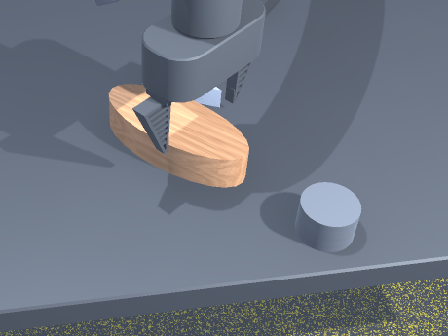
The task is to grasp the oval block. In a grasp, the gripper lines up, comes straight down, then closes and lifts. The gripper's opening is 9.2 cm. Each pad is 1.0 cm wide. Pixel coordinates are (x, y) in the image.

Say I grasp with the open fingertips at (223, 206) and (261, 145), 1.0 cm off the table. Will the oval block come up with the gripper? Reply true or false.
false
